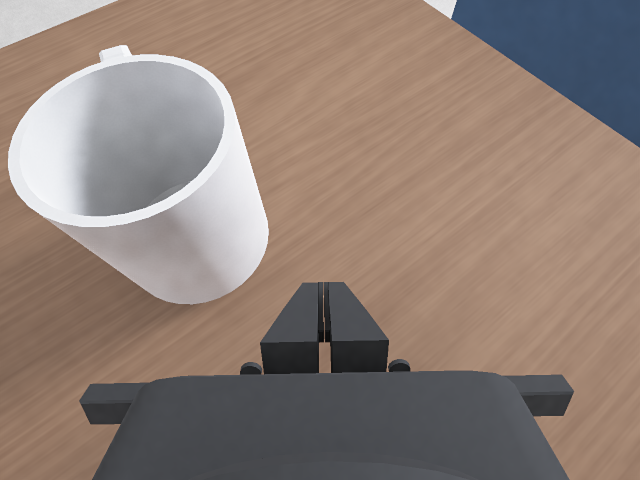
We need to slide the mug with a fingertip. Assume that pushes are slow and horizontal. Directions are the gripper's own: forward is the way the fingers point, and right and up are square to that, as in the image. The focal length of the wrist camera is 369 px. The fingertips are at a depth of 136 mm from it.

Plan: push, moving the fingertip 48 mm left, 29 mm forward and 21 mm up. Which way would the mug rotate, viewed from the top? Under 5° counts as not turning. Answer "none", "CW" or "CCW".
none

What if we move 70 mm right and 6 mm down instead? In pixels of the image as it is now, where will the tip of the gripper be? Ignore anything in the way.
[509, 297]

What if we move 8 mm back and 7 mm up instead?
[323, 285]

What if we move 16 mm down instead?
[324, 321]
